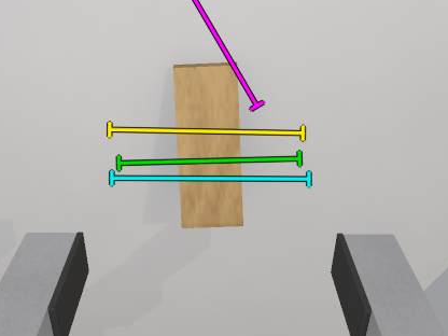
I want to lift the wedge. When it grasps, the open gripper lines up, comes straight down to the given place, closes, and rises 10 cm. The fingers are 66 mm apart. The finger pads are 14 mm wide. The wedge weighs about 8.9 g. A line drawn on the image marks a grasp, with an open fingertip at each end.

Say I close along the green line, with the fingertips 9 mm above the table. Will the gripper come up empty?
No.
